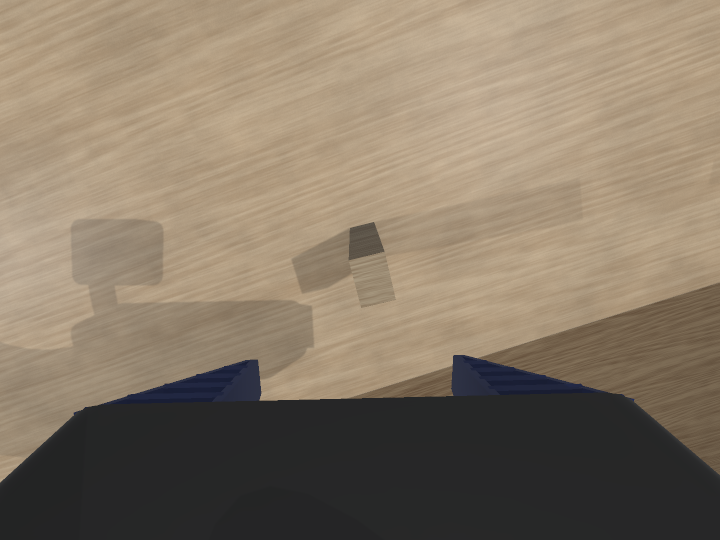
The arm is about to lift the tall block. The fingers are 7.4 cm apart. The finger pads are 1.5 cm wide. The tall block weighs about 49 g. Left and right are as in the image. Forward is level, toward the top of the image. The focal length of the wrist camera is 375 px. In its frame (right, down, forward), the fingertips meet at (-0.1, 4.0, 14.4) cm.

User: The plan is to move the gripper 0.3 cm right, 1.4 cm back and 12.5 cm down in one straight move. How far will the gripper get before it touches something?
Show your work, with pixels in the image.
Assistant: Path of the gripper's tip: (356, 374) to (358, 295)
Height above the table: 20.5 cm to 8.0 cm
Nothing is in the way.
Answer: All the way
